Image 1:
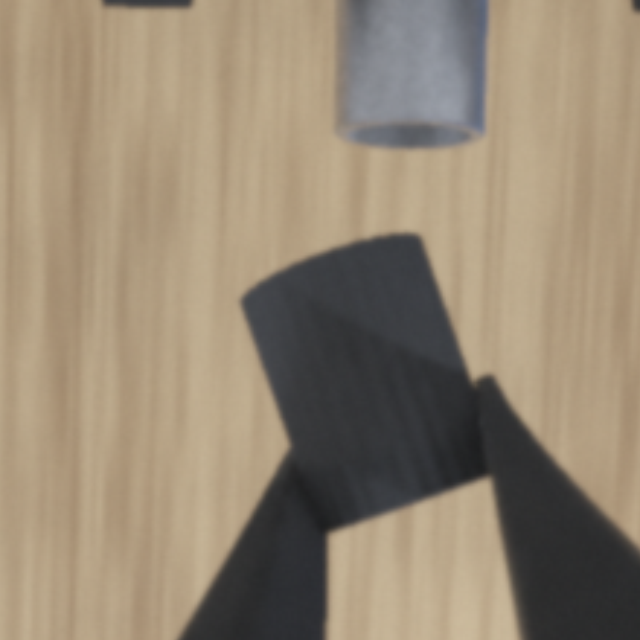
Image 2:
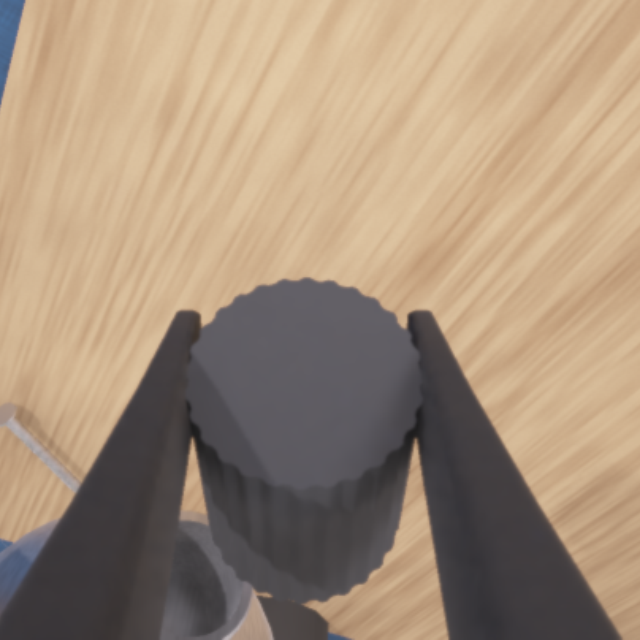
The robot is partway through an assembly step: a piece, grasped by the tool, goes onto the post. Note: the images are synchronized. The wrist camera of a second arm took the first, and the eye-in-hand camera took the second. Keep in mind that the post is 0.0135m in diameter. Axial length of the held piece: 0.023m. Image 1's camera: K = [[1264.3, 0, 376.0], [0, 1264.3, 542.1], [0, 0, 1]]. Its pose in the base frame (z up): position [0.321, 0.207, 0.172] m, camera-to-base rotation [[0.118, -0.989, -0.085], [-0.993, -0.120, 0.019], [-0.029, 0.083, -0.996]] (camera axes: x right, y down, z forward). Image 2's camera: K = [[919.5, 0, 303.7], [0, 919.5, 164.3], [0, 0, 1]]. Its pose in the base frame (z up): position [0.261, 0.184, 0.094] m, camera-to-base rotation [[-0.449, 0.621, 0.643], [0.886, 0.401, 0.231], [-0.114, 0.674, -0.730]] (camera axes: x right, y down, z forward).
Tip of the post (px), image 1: [409, 136]
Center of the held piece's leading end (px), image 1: [330, 271]
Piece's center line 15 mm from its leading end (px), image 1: [384, 423]
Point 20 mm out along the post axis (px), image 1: [405, 364]
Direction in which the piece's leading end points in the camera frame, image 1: [-0.33, -0.94, 0.00]
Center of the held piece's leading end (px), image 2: [304, 502]
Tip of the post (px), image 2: [188, 576]
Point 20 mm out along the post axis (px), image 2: [256, 480]
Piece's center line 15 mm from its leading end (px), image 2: [304, 425]
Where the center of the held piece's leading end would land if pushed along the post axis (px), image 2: [263, 553]
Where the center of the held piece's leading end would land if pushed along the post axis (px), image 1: [332, 145]
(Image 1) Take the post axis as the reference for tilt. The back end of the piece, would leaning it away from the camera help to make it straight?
Yes
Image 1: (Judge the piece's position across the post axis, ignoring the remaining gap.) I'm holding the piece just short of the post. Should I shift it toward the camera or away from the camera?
I should shift it toward the camera.
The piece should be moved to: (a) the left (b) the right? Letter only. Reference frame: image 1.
b
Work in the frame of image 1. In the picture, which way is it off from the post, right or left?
left
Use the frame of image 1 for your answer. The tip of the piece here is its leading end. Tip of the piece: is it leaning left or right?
Left.
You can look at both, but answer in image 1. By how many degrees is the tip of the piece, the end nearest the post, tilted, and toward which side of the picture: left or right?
20° to the left
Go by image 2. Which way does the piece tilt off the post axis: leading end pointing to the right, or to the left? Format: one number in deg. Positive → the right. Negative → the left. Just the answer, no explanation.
+21
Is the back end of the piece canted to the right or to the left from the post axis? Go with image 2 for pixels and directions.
Left
